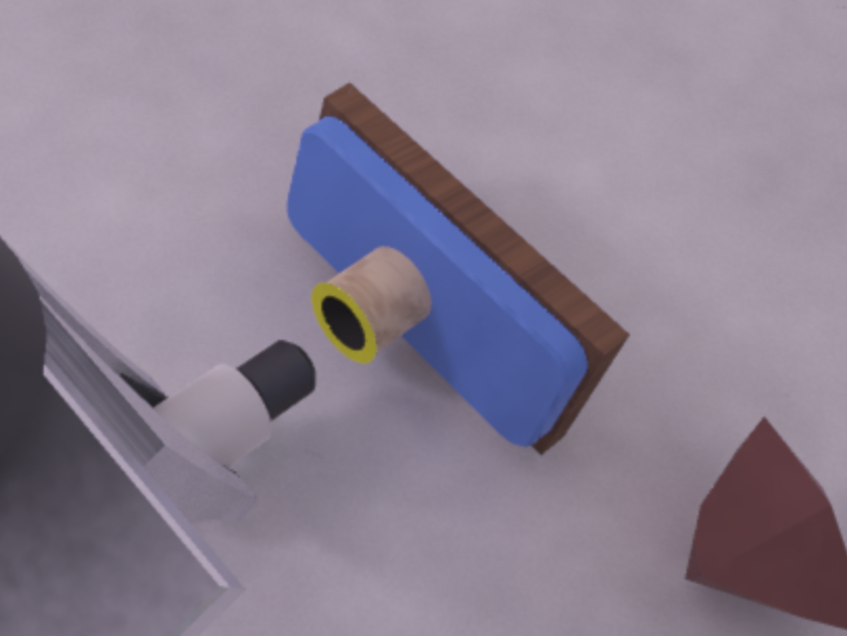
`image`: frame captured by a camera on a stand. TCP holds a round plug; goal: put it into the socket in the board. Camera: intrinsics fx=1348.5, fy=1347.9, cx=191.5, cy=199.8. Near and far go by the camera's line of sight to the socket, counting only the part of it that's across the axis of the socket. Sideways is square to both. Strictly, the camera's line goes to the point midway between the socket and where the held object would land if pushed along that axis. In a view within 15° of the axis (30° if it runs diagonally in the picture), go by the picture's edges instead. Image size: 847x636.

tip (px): (301, 362)
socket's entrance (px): (343, 323)
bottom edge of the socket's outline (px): (361, 349)
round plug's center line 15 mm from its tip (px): (238, 405)
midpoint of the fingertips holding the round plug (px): (196, 447)
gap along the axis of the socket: 11.8 mm
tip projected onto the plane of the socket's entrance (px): (348, 328)
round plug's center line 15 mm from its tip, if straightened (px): (238, 406)
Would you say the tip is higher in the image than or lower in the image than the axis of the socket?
lower
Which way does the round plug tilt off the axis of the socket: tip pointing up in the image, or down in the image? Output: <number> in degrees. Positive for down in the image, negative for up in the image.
0.6
